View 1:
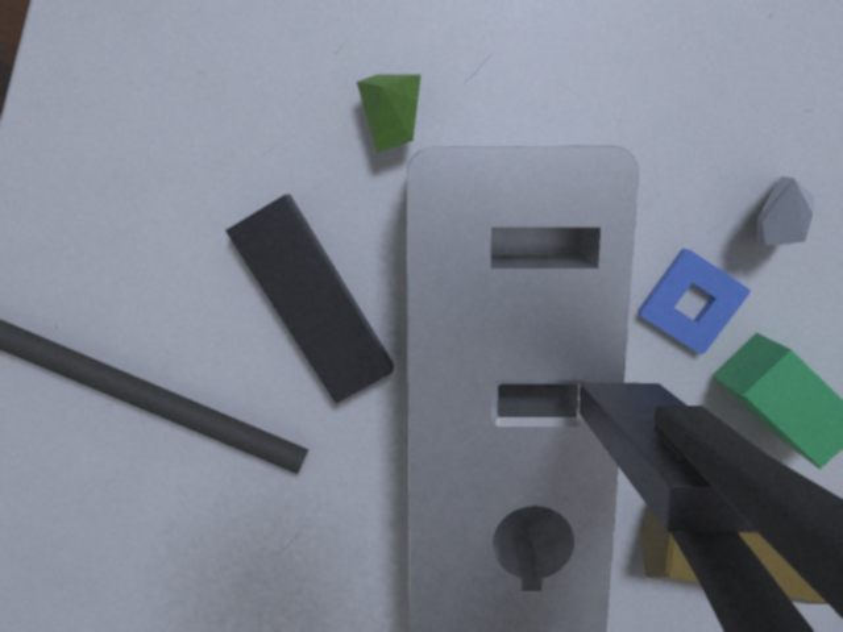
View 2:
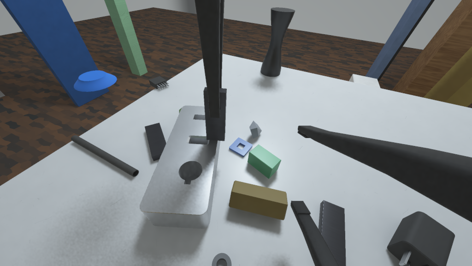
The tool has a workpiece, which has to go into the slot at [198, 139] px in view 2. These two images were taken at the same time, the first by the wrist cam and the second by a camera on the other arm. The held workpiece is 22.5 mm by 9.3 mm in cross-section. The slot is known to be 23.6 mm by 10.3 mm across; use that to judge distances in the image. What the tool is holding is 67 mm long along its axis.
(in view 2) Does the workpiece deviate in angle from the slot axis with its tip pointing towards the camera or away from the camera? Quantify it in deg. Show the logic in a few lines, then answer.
If it were straight, the workpiece would be seen about 44° from end-on
It's seen about 46° from end-on
Its tail end leans 46 - 44 = 2° away from the camera, so its tip points towards the camera
Answer: 2° towards
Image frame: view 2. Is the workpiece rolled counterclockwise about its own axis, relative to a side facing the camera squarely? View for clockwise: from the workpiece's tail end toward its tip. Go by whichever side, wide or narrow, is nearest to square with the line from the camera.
No
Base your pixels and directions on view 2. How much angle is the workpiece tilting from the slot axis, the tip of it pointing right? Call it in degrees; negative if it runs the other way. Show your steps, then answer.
Tip at (216, 138)
30 mm back along its center line: (215, 119)
If it were straight, that would be at (215, 119)
The difference has a component of 0.5 px right
At about 0.88 px/mm, that's 0.5 / 0.88 = 0.6 mm
Its tail end leans asin(0.6 / 30) = 1° that way, so its tip points left
Answer: -1
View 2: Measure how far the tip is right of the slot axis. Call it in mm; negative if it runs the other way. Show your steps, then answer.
Tip at (216, 138), slot at (198, 139)
Gap along the axis ≈ 2.8 mm
Pushed straight in, it lands at (216, 139)
Its miss has a component of 17.6 px right
Scale that way ≈ 0.8 px/mm
Offset = 17.6 / 0.8 = 22.0 mm
Answer: 22.0
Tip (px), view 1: (618, 398)
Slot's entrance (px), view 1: (539, 403)
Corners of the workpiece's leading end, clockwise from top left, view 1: (579, 382), (659, 382), (657, 413), (578, 413)
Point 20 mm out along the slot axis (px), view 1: (552, 429)
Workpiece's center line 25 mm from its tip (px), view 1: (649, 429)
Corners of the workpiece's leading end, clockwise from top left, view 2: (207, 134), (225, 136), (224, 141), (206, 139)
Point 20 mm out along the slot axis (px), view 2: (196, 128)
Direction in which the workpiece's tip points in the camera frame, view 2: [-0.06, 0.74, 0.67]
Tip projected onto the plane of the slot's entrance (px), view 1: (615, 394)
